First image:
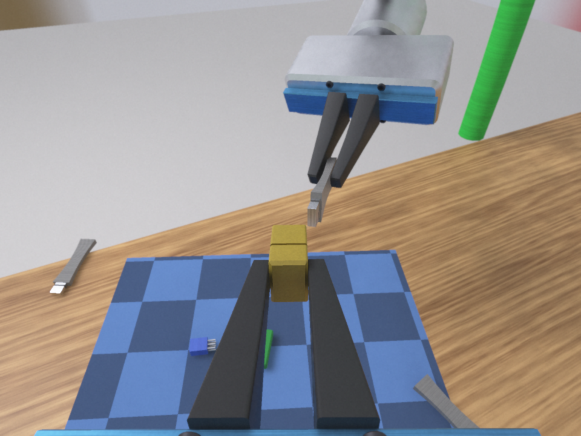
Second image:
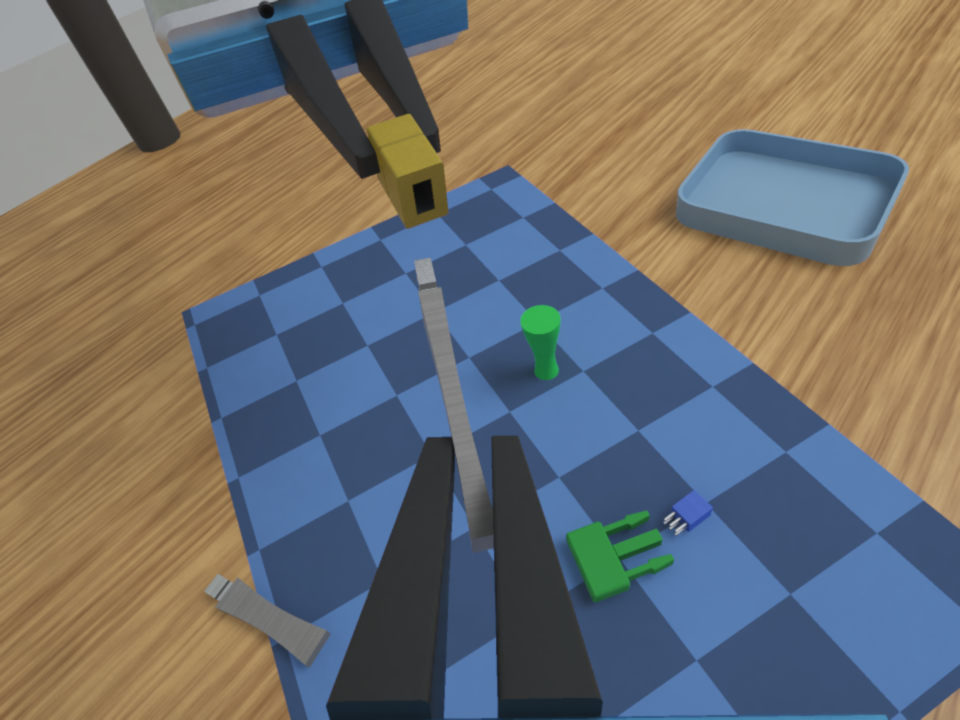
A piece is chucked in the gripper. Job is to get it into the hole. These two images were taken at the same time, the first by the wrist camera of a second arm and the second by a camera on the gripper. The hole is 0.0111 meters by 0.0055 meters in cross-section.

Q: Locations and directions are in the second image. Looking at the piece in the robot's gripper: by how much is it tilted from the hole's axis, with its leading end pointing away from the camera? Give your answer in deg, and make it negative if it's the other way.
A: -1

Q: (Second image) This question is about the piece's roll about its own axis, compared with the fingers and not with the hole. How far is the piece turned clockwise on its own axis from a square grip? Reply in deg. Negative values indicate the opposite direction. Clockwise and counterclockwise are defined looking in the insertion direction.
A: 1
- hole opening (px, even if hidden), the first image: (289, 244)
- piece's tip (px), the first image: (311, 217)
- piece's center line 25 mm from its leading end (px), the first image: (320, 196)
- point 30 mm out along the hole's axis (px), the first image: (290, 208)
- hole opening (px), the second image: (423, 197)
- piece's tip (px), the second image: (423, 270)
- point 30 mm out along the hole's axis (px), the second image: (469, 272)
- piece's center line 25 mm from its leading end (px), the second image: (442, 354)
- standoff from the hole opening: 0.023 m
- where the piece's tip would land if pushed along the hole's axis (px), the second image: (391, 212)
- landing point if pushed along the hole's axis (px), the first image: (313, 246)

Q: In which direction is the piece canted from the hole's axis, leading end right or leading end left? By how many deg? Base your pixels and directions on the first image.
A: 13° left

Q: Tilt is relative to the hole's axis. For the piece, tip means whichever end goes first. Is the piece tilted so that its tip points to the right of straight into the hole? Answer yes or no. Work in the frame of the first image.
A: no
